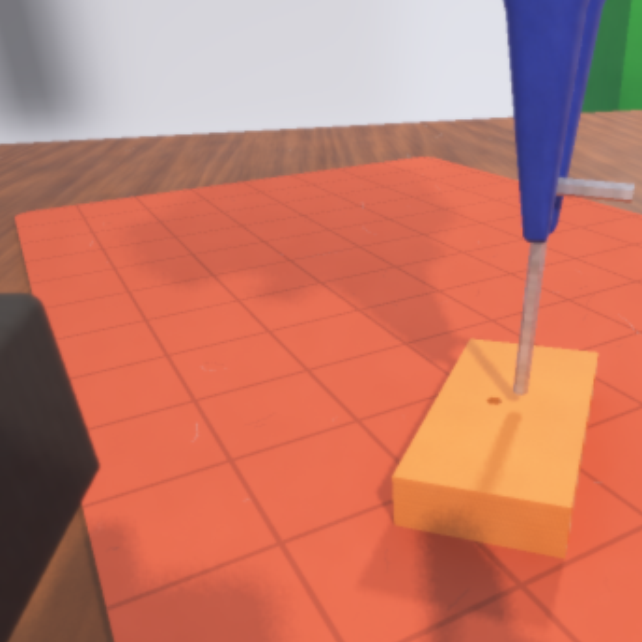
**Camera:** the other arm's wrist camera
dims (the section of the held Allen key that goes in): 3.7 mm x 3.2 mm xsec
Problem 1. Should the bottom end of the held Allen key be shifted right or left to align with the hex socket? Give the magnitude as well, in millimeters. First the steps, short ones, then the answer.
Tip at (520, 392), hex socket at (494, 400)
Gap along the axis ≈ 3.5 mm
Pushed straight in, it lands at (519, 404)
Its miss has a component of 25.4 px right
Scale that way ≈ 4.05 px/mm
Offset = 25.4 / 4.05 = 6.3 mm
Answer: left, 6.3 mm

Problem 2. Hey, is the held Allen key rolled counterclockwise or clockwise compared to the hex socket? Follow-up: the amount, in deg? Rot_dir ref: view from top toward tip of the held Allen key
Unclear from this view: somewhere between 22° clockwise and 36° counterclockwise. A closer look or another angle would help.

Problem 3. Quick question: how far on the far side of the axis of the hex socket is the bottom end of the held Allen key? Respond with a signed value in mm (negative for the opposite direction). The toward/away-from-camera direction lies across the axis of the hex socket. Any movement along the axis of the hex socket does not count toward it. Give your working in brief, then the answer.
Tip at (520, 392), hex socket at (494, 400)
Gap along the axis ≈ 3.5 mm
Pushed straight in, it lands at (519, 404)
Its miss has a component of 2.7 px to the near side
Scale that way ≈ 2.01 px/mm
Offset = 2.7 / 2.01 = 1.3 mm
Answer: -1.3

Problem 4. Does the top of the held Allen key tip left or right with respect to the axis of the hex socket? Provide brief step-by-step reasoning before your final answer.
Tip at (520, 392)
30 mm back along its center line: (534, 276)
If it were straight, that would be at (527, 275)
The difference has a component of 6.6 px right
At about 4.56 px/mm, that's 6.6 / 4.56 = 1.4 mm
Its top leans asin(1.4 / 30) = 3° that way, so its tip points left
Answer: right
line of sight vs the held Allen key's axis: 60°
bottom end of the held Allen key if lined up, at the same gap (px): (494, 388)
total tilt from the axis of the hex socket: 3°
